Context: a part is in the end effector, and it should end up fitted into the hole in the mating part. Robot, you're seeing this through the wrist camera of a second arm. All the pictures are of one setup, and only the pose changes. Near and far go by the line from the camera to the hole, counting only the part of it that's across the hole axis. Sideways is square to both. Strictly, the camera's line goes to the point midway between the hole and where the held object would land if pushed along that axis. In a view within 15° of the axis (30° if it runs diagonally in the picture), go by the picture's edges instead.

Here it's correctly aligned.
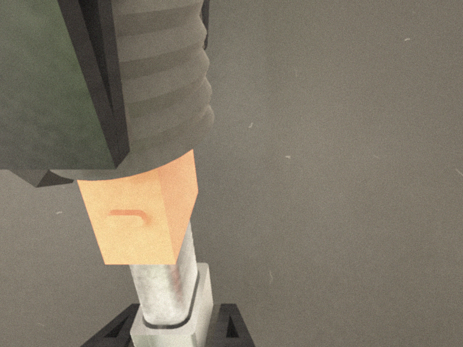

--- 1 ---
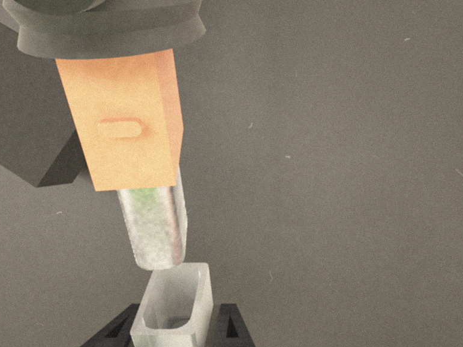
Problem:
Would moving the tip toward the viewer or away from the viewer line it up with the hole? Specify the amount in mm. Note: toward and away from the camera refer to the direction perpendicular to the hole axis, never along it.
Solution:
toward, 2.1 mm

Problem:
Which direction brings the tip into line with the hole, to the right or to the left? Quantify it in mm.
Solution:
left, 0.5 mm

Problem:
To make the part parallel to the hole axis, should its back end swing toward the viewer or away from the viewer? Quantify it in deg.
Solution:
0°

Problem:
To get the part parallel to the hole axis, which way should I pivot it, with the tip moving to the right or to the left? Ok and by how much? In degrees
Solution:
0°

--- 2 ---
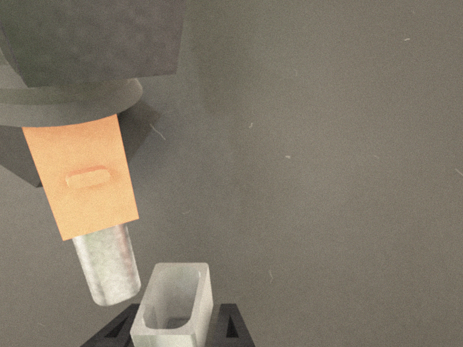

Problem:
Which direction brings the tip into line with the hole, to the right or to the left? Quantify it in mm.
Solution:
right, 12.3 mm

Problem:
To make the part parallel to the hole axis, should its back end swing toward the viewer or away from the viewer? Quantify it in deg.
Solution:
toward, 1°

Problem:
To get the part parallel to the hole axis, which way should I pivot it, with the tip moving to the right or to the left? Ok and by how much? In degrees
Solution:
right, 1°

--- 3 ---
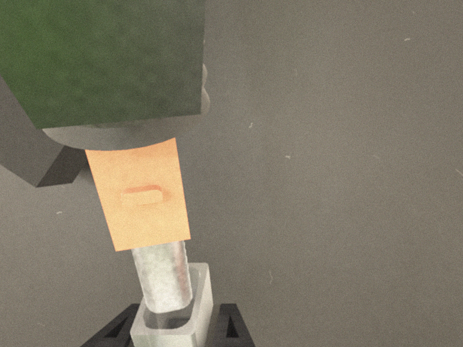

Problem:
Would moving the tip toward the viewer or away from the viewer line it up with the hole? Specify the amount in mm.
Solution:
toward, 0.2 mm

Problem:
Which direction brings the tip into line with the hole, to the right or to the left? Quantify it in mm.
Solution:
right, 0.4 mm

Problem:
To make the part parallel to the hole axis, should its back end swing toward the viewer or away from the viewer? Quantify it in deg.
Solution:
0°

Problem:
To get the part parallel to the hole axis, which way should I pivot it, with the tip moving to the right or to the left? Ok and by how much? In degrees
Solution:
0°

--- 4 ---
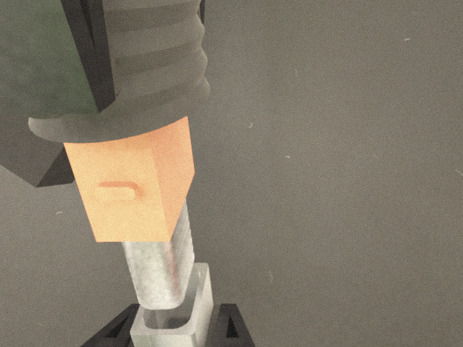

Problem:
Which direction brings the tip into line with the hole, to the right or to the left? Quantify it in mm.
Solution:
right, 0.2 mm

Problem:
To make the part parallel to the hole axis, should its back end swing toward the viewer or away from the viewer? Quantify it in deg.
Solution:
0°

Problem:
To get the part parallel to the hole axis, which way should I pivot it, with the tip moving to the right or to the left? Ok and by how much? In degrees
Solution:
0°

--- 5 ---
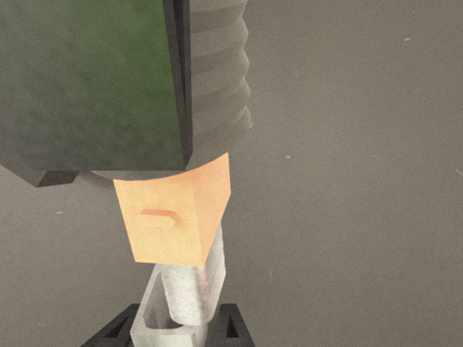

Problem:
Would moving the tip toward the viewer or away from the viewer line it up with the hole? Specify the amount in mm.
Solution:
away, 2.0 mm

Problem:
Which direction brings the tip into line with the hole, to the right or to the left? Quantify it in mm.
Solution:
left, 6.3 mm

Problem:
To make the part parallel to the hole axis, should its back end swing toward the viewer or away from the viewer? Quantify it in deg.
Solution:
0°

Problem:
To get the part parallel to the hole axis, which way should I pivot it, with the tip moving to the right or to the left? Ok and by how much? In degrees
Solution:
0°
